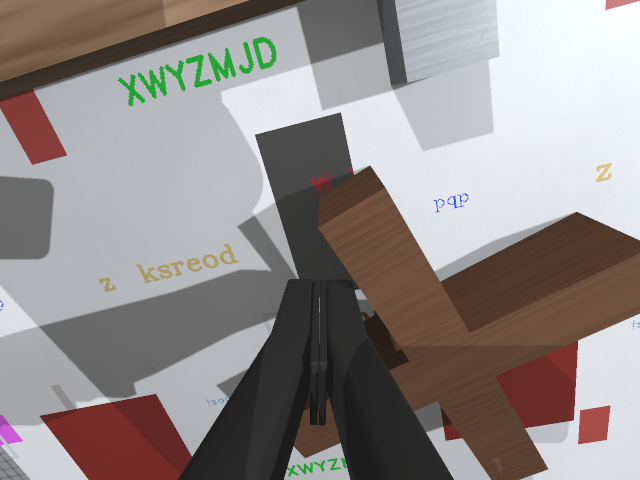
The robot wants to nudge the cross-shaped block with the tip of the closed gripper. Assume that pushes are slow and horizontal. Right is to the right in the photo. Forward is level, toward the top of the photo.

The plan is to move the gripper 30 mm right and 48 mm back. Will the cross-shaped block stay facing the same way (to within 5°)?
No.
